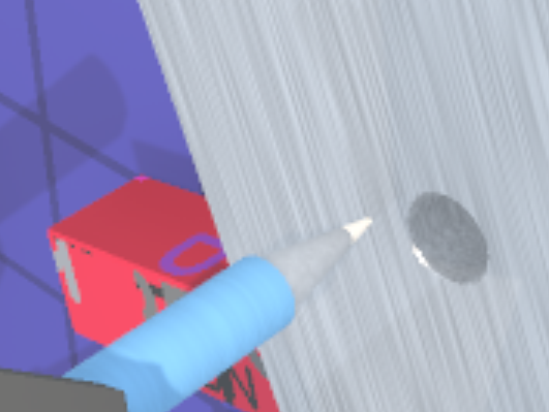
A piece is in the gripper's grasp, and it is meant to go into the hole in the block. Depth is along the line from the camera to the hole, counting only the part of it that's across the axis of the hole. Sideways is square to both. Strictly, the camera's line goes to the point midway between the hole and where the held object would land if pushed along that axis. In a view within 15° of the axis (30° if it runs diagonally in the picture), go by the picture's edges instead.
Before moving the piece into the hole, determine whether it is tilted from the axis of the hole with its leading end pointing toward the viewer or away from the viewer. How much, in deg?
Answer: 4.1° away
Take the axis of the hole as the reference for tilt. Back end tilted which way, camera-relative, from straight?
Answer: Toward the camera.
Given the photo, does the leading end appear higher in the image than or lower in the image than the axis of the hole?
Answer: Higher
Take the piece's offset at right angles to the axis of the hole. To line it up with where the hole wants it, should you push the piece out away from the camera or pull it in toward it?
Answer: Pull in
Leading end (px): [368, 220]
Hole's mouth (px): [445, 239]
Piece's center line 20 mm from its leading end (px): [220, 322]
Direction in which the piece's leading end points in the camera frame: [0.65, -0.42, 0.63]
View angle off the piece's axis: 48.5°
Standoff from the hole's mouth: 0.0002 m
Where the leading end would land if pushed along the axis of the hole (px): [369, 219]
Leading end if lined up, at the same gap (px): [444, 240]
